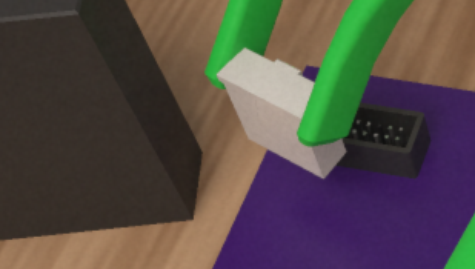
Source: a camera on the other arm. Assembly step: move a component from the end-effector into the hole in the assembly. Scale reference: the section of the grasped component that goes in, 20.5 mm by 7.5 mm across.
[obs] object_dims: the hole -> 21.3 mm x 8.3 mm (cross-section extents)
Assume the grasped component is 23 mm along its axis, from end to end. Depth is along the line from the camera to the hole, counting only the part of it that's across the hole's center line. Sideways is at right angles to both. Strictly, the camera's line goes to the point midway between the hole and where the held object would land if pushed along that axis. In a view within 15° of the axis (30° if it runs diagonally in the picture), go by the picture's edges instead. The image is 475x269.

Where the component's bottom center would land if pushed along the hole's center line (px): (303, 159)
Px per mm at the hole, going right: 4.7
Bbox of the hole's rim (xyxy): [313, 101, 417, 147]

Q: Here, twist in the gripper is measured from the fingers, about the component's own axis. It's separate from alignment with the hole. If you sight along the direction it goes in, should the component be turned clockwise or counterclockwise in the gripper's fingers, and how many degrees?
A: Clockwise, 5 degrees

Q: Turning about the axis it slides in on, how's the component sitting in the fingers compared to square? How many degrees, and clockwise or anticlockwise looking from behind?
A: 5 degrees anticlockwise

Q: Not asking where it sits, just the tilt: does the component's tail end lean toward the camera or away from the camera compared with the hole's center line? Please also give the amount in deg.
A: 0°
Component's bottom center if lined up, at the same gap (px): (361, 110)
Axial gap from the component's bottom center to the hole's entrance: 5.2 mm
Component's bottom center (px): (297, 146)

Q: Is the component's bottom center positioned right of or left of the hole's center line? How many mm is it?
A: Left, 14.9 mm

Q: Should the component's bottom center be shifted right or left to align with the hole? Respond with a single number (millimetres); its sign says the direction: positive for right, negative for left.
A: 14.9

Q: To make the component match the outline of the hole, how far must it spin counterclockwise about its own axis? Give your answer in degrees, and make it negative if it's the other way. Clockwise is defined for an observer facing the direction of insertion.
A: 18

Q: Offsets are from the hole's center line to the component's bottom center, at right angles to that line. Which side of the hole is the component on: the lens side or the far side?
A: the lens side

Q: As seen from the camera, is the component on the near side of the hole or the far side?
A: near
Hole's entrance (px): (365, 124)
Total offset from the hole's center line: 15.1 mm
